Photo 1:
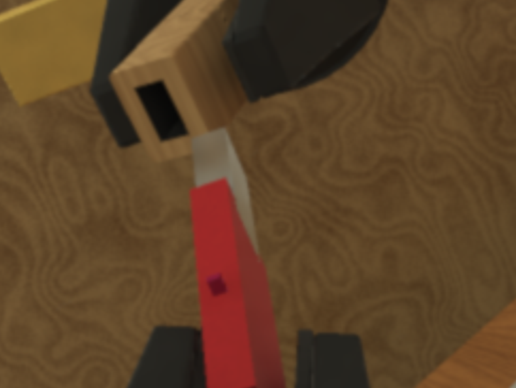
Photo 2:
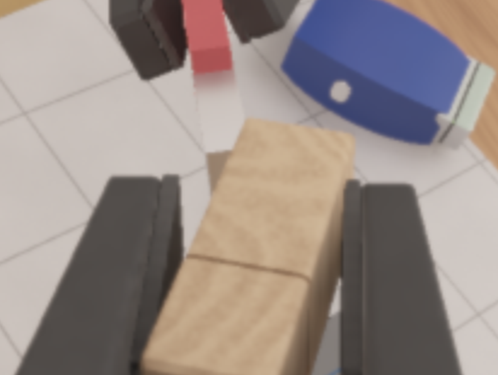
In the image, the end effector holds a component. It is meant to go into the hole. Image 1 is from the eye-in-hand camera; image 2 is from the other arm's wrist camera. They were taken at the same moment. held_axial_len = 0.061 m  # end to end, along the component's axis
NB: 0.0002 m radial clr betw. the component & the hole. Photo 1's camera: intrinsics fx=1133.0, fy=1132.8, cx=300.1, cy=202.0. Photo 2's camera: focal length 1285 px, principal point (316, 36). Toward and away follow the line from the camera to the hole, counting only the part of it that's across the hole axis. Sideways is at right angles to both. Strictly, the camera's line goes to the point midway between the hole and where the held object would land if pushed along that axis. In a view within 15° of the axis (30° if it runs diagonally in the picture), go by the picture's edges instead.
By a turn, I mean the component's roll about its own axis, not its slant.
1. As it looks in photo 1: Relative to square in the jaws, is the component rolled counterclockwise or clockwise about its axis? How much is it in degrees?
Counterclockwise, 19°
